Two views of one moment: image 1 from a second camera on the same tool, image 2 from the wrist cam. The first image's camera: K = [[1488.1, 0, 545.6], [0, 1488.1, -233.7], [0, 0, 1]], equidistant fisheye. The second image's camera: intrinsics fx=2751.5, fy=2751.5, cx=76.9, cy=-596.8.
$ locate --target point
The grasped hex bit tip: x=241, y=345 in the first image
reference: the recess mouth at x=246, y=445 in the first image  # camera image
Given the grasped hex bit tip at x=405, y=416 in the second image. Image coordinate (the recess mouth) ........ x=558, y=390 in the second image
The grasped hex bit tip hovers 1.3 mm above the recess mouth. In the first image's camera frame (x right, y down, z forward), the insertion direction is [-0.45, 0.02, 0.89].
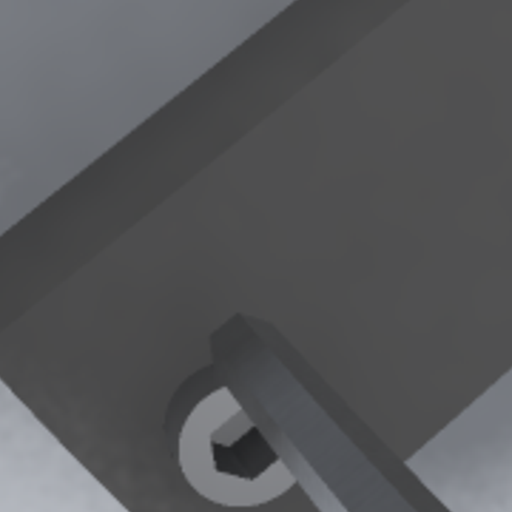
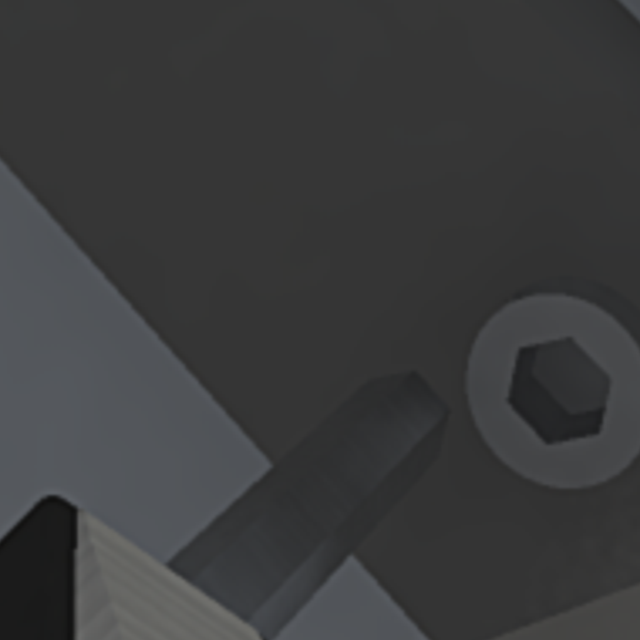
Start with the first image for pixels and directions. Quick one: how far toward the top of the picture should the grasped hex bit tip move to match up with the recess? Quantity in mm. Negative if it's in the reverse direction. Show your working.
Tip at x=241, y=345, recess at x=246, y=445
Gap along the axis ≈ 1.3 mm
Pushed straight in, it lands at x=237, y=340
Its miss has a component of 105.9 px toward the top of the picture
Scale that way ≈ 11.57 px/mm
Offset = 105.9 / 11.57 = 9.2 mm
Answer: -9.2
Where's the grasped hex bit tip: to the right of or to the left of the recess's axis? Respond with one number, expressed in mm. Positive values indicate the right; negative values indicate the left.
-0.3
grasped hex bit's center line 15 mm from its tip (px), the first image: x=302, y=418
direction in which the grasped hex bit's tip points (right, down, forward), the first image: [-0.45, 0.02, 0.89]
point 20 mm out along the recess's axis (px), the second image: x=482, y=484
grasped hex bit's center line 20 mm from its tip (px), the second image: x=309, y=512
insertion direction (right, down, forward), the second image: [0.36, 0.09, 0.93]
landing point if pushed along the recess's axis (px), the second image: x=410, y=411
